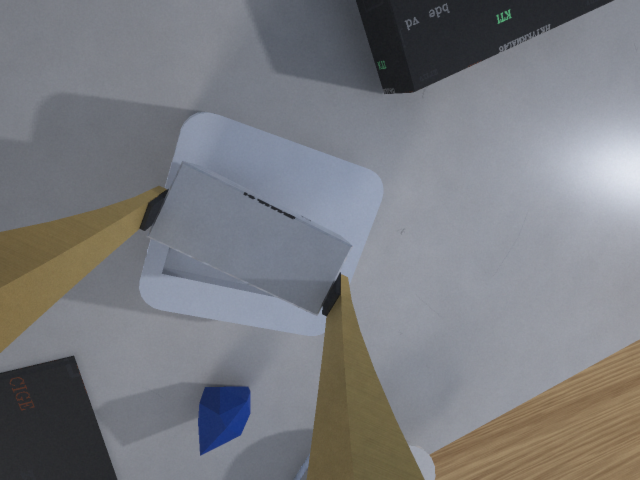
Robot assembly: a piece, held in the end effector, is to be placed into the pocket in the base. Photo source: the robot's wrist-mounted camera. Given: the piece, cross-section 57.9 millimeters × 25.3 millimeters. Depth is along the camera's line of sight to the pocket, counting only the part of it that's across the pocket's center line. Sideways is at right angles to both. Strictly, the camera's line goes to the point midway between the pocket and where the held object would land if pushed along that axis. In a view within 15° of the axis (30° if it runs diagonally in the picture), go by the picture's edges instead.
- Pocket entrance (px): (243, 259)
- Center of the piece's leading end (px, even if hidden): (258, 231)
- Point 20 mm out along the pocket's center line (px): (251, 277)
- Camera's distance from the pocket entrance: 17.7 cm
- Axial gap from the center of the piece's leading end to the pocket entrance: 12 mm
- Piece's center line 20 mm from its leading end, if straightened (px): (268, 247)
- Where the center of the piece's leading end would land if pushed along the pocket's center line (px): (253, 223)
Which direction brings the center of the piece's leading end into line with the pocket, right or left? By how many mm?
10 mm left
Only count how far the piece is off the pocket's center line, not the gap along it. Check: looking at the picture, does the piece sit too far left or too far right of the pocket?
Too far right
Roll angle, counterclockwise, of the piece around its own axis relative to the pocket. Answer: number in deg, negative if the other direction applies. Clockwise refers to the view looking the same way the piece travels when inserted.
-9
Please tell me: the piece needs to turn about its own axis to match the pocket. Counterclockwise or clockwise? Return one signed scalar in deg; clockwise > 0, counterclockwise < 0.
-9
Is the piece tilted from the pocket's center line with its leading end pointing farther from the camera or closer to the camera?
Farther
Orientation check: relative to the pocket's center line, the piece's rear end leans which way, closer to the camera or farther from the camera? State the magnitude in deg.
15° closer
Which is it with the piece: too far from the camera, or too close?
Too close to the camera, 13 mm.
